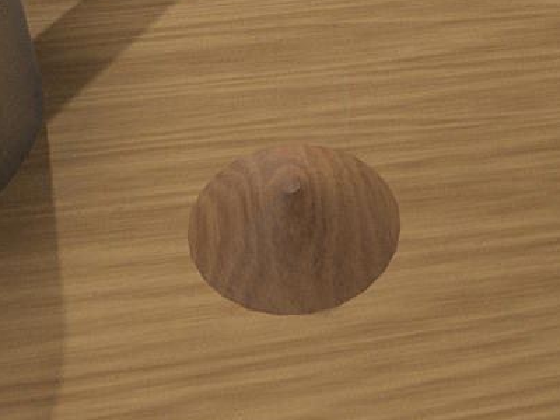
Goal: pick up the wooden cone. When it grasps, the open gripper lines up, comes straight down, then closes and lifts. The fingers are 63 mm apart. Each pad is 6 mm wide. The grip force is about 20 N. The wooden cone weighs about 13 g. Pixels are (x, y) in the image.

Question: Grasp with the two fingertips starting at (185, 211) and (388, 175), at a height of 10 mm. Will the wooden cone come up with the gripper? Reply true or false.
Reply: false
